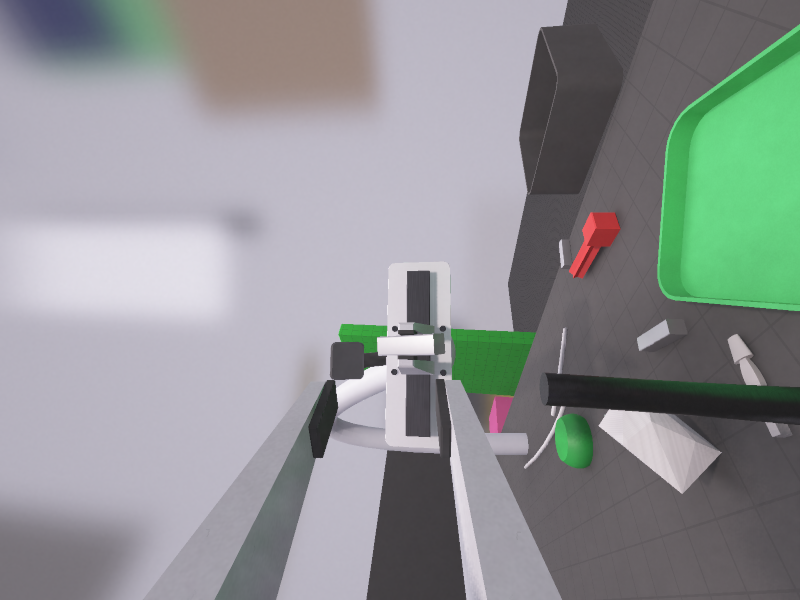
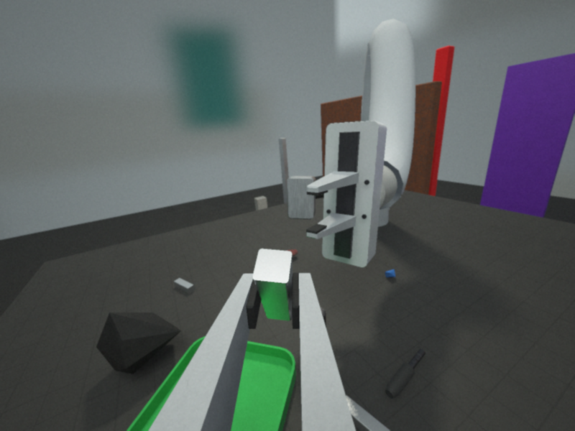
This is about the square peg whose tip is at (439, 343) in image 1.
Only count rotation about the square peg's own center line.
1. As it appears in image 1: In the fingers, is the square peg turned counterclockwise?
Yes
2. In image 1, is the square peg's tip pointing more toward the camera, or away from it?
Toward
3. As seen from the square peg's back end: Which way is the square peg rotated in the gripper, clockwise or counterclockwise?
Clockwise
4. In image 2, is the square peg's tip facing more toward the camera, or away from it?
Away
